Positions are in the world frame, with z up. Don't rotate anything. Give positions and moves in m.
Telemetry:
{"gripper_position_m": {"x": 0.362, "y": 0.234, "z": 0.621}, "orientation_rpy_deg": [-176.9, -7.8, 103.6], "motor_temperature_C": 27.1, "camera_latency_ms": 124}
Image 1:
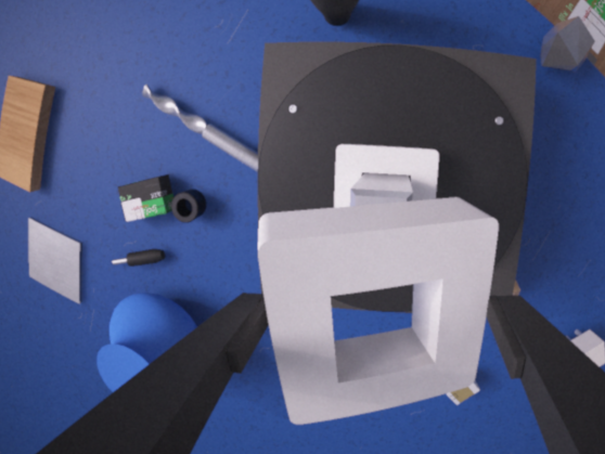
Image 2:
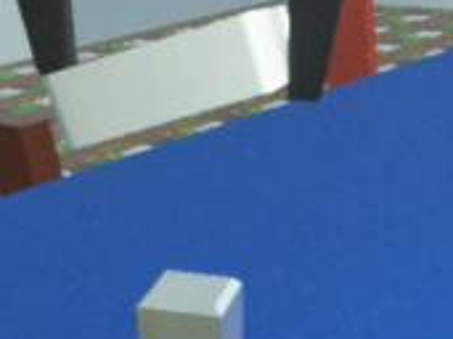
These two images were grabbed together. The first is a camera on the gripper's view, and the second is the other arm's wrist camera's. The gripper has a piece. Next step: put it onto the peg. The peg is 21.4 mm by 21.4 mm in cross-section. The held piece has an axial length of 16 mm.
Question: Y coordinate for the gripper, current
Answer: 0.234 m

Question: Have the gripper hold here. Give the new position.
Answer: {"x": 0.362, "y": 0.234, "z": 0.621}
